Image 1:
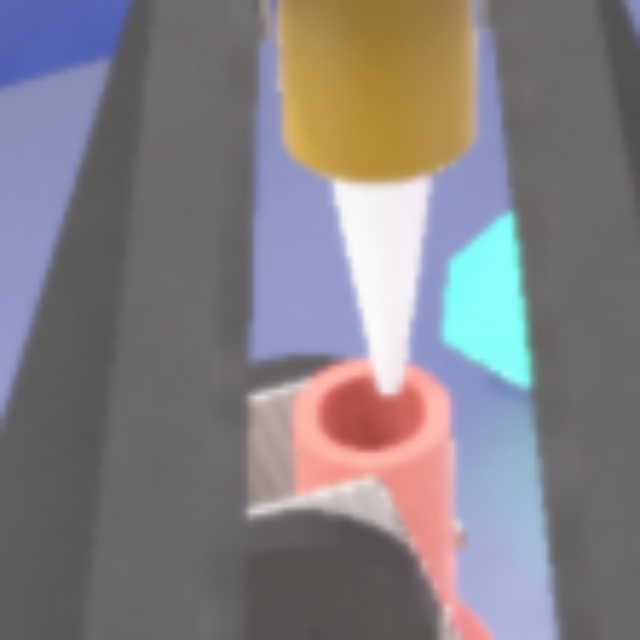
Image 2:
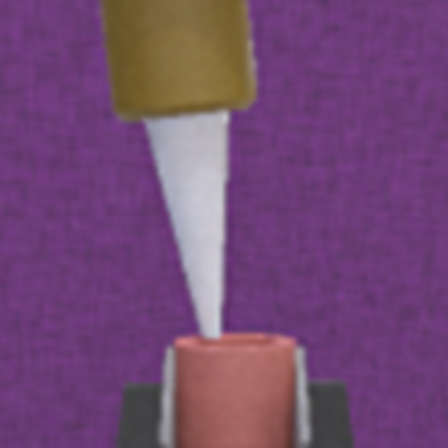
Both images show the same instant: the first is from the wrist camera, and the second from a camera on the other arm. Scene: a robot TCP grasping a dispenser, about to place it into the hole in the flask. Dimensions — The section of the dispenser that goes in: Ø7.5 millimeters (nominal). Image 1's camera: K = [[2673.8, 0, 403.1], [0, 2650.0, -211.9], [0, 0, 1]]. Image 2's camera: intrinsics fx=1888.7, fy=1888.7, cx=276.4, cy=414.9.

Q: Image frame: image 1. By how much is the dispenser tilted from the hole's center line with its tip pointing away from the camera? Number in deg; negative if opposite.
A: -6
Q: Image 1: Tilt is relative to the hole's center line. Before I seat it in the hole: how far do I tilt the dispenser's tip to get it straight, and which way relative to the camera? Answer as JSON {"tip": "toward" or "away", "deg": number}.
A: {"tip": "away", "deg": 6}
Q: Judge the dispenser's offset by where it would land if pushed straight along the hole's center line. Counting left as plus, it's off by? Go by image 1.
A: -1.4 mm
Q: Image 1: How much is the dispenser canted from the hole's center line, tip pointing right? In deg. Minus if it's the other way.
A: 0
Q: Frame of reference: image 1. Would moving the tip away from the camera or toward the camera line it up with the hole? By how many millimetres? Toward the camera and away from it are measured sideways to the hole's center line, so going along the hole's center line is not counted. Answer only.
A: toward, 2.1 mm
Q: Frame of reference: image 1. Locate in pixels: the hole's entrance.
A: (371, 412)
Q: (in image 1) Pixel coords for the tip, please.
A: (390, 389)
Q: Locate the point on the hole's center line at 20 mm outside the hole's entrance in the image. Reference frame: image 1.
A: (361, 188)
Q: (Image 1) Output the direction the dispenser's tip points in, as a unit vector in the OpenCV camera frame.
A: [0.03, 0.92, 0.39]
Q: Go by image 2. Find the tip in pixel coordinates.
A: (211, 337)
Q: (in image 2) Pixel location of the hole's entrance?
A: (234, 341)
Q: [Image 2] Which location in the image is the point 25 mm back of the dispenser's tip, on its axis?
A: (180, 63)
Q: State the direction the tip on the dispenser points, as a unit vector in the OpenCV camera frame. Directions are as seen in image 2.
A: [0.11, 0.98, 0.17]
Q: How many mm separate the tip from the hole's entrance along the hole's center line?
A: 0.2 mm
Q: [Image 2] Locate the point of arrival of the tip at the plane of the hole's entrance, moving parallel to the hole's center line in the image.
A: (211, 340)
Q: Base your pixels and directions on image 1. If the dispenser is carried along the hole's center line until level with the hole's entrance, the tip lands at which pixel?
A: (390, 391)
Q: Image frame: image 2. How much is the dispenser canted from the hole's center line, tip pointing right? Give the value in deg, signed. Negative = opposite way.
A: 6
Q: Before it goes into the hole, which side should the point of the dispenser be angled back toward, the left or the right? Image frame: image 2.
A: It should be angled back toward the left.
